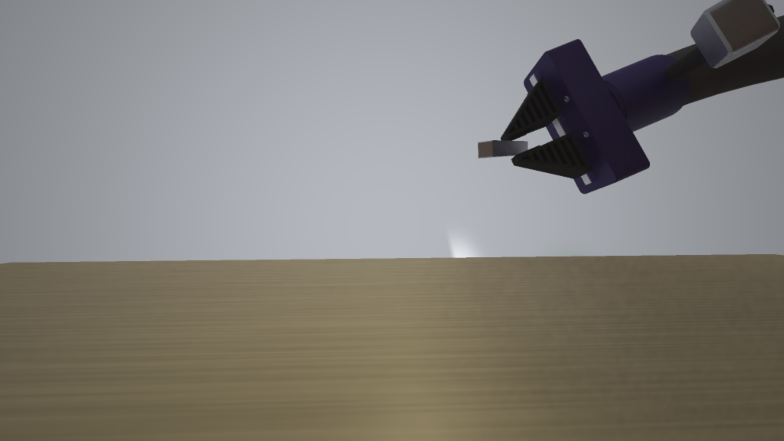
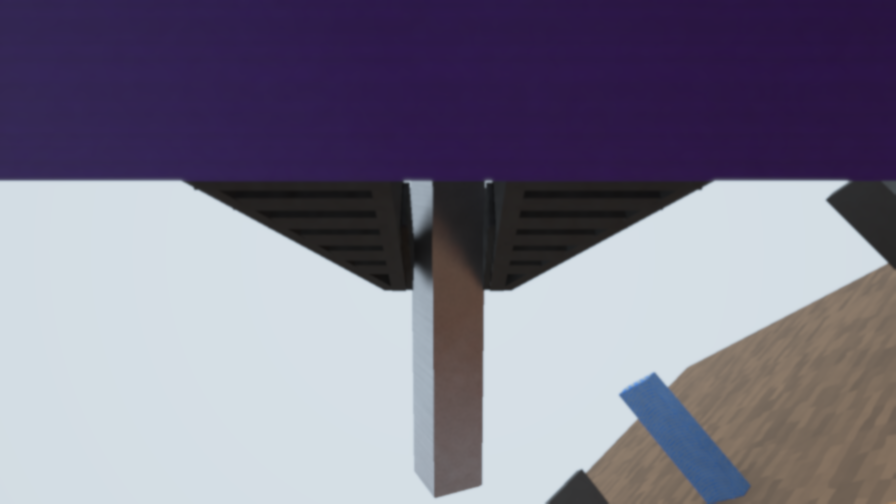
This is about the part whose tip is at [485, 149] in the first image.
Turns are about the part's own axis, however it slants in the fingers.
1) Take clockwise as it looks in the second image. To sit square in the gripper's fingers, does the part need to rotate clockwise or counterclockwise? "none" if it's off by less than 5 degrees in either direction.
clockwise
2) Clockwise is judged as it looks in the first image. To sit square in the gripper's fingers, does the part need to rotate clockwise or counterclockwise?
counterclockwise
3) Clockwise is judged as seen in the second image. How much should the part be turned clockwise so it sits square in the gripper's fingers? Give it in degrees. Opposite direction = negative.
25
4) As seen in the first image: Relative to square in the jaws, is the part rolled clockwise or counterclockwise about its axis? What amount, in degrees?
25 degrees clockwise
